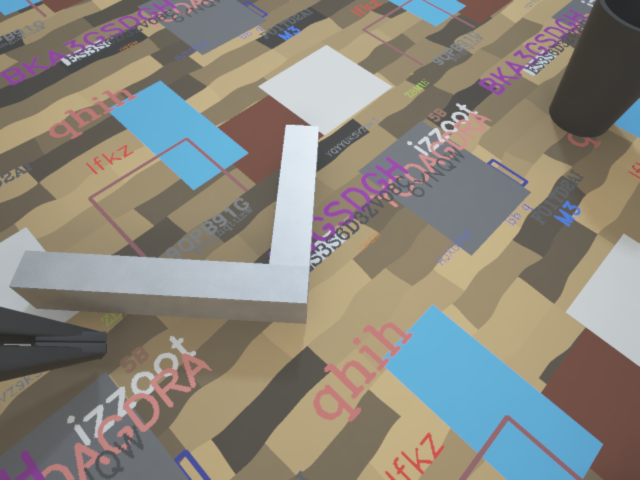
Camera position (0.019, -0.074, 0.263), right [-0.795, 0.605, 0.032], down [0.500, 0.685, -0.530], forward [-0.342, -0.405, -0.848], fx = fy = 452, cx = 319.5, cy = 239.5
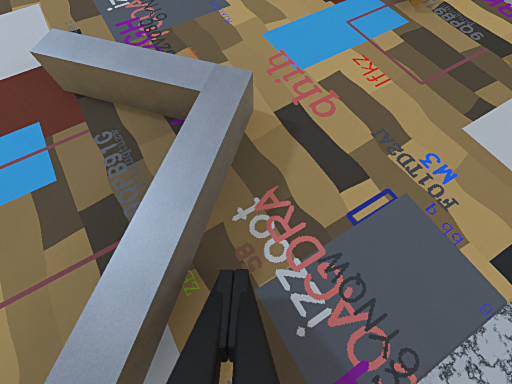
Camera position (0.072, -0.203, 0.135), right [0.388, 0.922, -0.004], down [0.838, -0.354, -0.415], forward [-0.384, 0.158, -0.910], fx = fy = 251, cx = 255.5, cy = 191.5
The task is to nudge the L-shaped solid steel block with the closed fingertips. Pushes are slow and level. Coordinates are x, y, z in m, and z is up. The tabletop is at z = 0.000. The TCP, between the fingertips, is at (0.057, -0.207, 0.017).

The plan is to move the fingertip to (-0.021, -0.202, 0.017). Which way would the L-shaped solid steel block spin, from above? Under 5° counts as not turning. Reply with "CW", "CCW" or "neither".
neither

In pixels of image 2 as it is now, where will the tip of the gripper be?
(193, 141)
